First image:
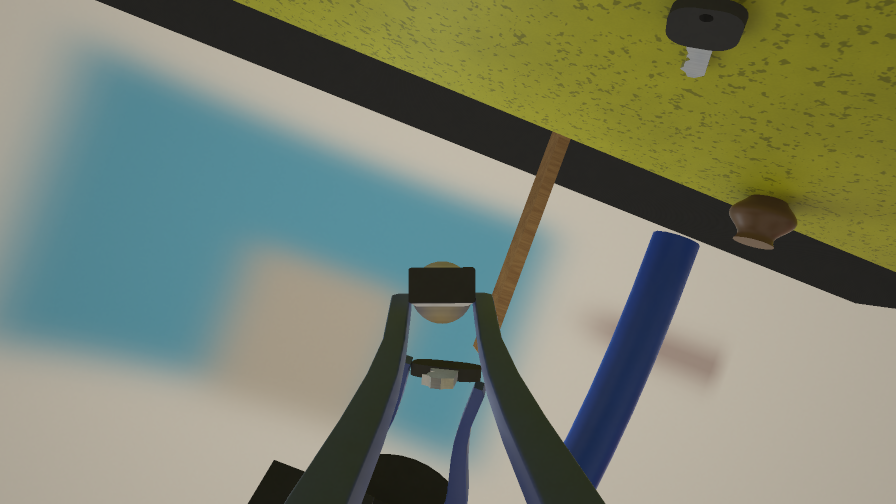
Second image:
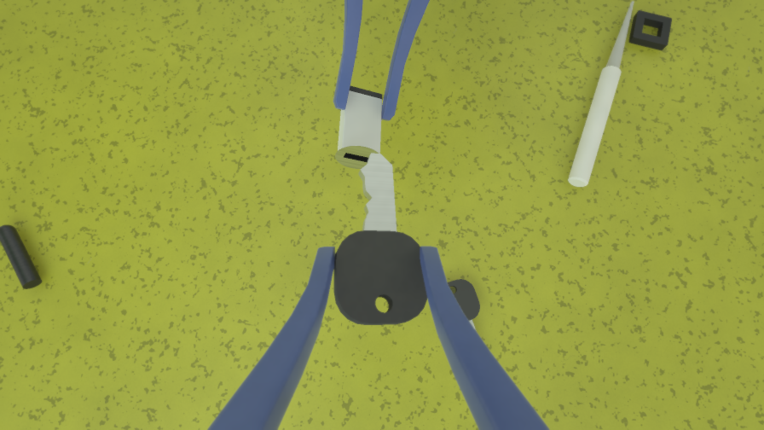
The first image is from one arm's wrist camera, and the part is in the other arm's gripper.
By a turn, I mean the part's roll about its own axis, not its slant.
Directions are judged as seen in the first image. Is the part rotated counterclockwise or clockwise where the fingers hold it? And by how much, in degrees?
Counterclockwise, 14 degrees
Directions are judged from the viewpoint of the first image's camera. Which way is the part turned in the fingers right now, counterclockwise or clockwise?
Counterclockwise
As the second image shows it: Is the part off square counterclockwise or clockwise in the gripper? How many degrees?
Clockwise, 14 degrees
